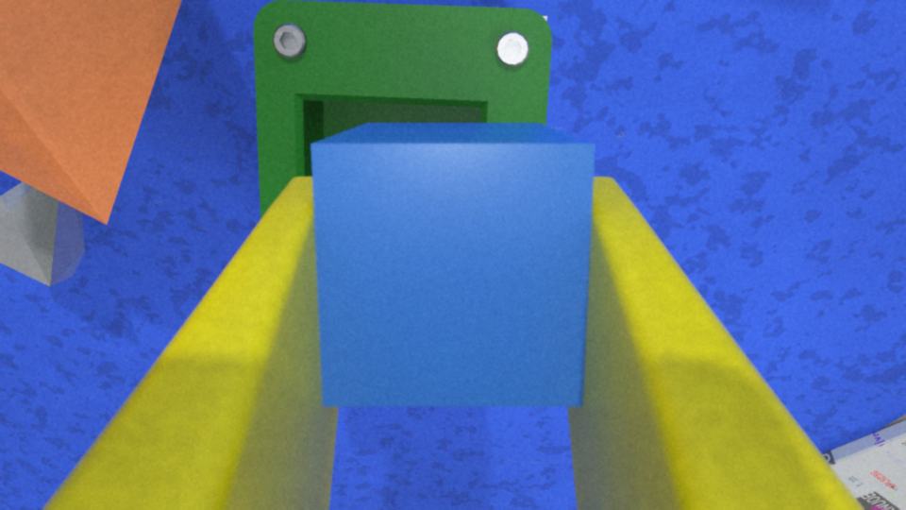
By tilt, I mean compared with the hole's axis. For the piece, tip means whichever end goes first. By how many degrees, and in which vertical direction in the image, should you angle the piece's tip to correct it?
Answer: 2° up

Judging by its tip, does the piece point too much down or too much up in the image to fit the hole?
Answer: down

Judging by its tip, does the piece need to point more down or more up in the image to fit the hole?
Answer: up

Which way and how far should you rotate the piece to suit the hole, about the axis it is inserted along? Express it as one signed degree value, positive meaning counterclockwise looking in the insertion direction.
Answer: -2°

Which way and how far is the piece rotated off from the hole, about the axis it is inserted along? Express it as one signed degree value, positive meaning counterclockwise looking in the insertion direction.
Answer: +2°

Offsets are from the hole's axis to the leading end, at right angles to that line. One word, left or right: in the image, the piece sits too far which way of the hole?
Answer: right

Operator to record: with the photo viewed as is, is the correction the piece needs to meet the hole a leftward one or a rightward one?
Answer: Leftward

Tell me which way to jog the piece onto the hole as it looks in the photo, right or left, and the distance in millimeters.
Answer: Left, 10.2 millimeters

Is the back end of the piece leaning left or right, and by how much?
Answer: Right, 4°

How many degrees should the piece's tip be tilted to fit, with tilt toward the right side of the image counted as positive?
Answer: 4°

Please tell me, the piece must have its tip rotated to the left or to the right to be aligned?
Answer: To the right.
